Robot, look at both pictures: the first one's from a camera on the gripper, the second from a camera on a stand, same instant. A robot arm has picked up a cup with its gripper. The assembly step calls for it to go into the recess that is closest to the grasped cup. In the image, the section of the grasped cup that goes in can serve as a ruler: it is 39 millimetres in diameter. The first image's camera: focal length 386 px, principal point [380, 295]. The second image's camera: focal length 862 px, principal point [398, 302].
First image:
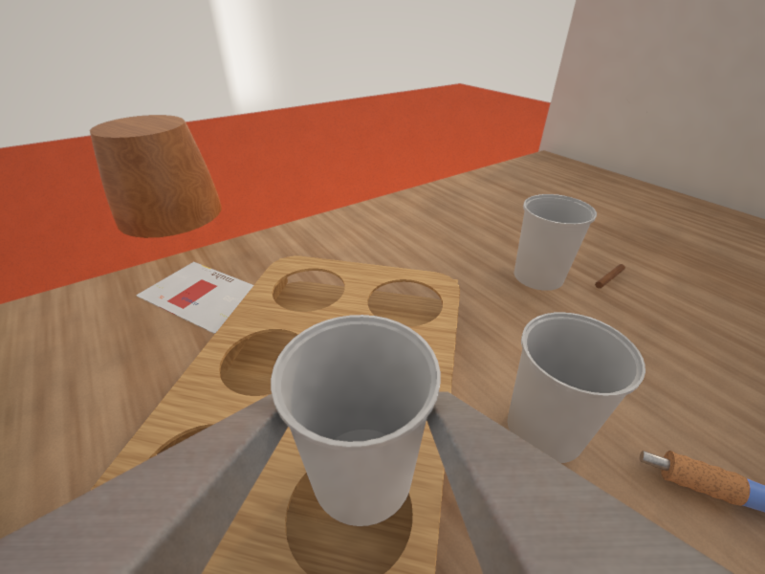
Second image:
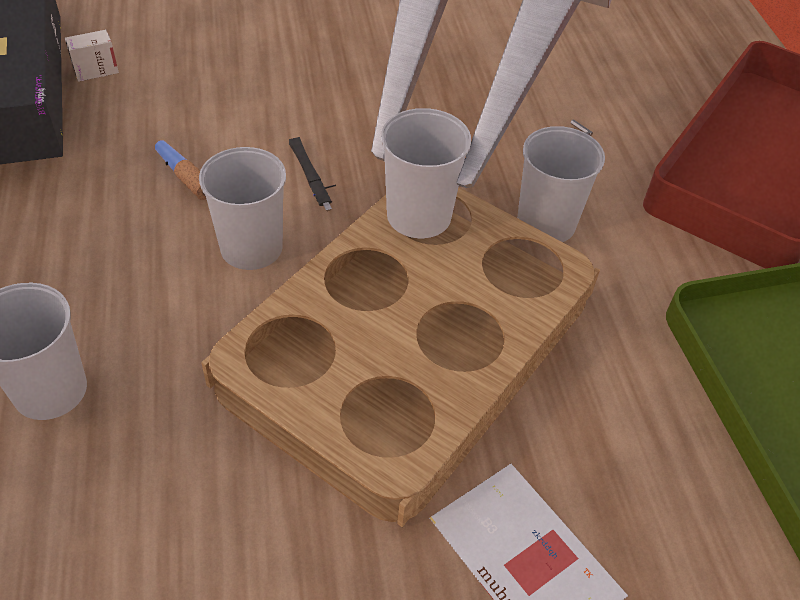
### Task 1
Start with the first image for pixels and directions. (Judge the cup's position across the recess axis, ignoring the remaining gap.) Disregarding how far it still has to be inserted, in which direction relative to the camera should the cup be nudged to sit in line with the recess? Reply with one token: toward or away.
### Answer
toward

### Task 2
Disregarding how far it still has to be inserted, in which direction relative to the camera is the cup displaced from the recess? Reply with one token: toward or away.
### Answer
away

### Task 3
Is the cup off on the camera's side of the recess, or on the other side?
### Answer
the other side

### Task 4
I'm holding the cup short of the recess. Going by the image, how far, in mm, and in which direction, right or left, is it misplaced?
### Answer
6.2 mm, right
